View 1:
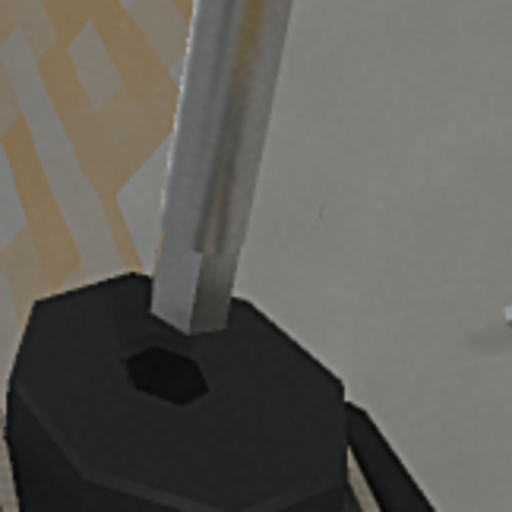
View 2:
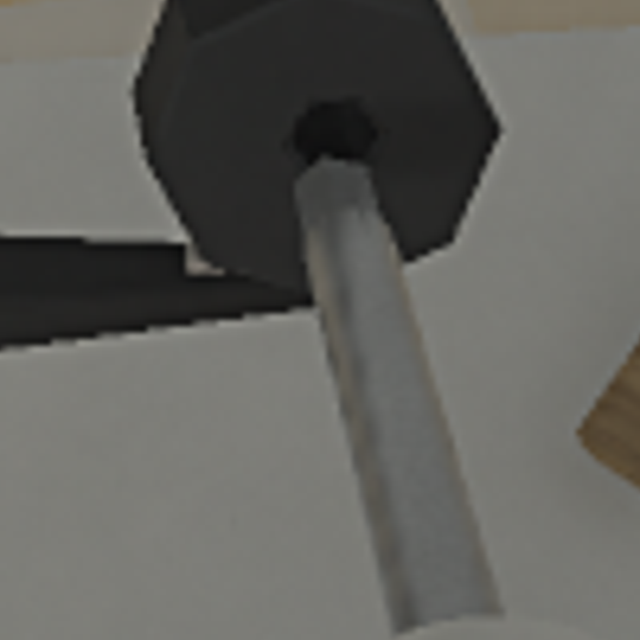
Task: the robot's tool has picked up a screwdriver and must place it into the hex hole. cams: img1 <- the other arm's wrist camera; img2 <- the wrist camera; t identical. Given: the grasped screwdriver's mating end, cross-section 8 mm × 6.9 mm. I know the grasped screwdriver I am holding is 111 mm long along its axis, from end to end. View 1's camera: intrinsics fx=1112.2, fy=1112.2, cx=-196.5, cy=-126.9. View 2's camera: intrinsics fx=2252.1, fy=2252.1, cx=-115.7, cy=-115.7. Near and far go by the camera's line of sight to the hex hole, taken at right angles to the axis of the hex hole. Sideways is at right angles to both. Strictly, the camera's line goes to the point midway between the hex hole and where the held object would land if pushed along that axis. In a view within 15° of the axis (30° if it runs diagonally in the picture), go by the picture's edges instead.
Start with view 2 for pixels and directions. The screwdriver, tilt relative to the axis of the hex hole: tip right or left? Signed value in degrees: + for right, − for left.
+2

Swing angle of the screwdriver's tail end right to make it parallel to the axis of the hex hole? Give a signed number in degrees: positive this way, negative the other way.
+2

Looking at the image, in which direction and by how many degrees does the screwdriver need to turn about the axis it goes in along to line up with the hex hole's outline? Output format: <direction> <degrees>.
counterclockwise 17

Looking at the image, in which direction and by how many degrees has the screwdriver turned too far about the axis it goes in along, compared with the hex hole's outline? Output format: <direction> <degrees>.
clockwise 17

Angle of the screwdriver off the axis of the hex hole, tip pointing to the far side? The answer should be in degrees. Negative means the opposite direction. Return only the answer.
-1
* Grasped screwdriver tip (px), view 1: (186, 310)
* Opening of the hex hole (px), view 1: (167, 367)
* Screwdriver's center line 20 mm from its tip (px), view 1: (218, 138)
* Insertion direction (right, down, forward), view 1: [0.00, 0.95, 0.31]
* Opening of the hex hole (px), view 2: (336, 141)
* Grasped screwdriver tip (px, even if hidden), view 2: (333, 190)
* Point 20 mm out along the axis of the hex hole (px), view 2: (375, 246)
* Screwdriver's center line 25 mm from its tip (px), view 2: (374, 344)
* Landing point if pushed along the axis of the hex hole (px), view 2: (318, 148)
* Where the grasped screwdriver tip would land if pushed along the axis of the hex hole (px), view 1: (177, 379)

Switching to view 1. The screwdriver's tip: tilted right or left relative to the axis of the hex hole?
Left
